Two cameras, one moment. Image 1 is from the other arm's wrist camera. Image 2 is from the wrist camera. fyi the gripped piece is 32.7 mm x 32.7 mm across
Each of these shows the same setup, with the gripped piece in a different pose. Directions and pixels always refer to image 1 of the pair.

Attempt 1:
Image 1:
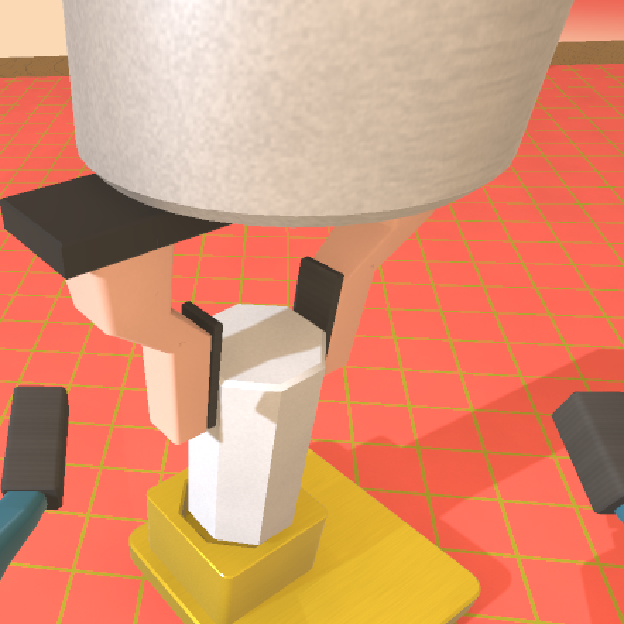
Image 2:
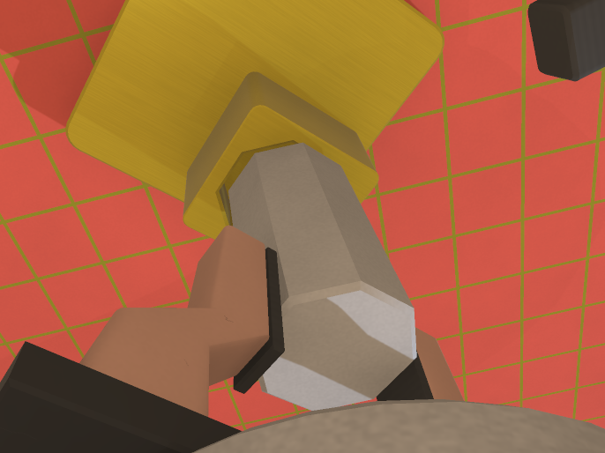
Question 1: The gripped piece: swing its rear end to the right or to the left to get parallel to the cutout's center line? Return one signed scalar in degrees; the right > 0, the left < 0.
+1
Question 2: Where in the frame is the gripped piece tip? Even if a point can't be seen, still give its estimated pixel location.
(241, 502)
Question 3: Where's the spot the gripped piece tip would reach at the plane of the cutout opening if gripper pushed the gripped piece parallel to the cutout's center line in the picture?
(240, 508)

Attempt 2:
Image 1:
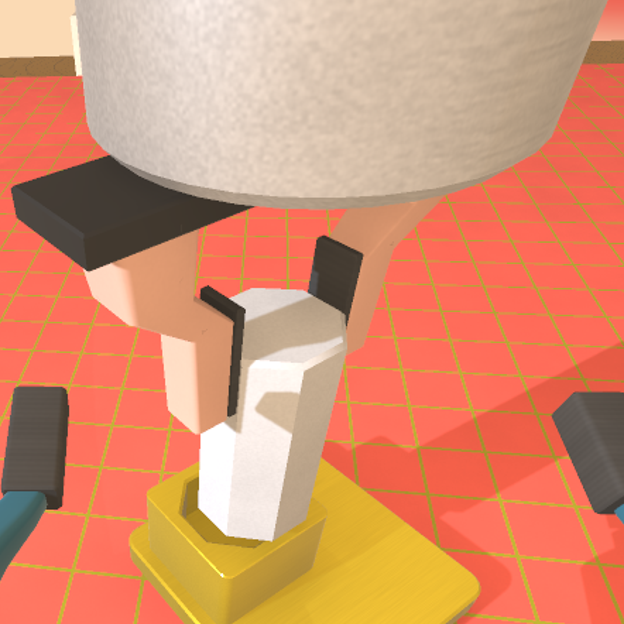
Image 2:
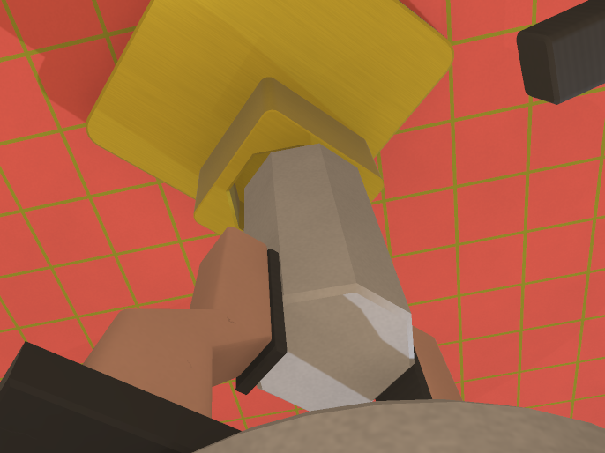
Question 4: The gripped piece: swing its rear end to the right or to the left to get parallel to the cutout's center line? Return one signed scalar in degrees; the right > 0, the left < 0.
0
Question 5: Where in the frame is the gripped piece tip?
(252, 499)
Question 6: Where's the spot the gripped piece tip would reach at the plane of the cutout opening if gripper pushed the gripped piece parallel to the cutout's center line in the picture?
(249, 515)
